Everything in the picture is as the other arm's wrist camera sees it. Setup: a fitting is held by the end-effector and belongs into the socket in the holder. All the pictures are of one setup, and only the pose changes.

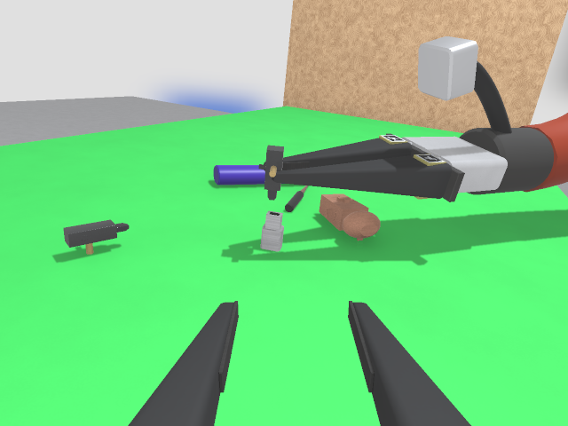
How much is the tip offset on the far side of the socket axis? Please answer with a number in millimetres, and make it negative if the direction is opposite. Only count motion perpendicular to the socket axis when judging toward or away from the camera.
-1.4
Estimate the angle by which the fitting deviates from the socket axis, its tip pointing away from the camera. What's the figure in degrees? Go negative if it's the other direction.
8
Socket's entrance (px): (274, 213)

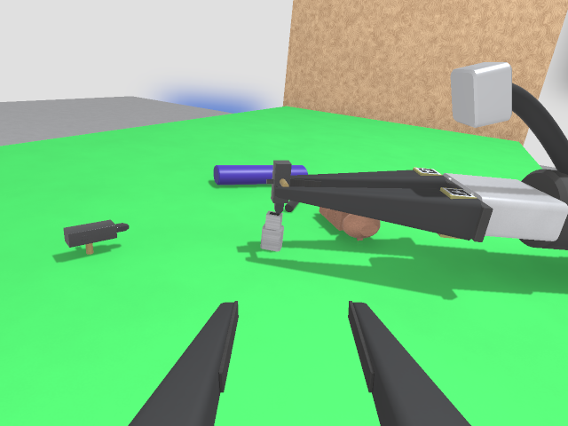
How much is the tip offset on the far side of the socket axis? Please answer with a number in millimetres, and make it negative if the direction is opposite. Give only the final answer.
1.9
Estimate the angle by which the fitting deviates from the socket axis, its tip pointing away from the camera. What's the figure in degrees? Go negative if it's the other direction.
2
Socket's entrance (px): (274, 213)
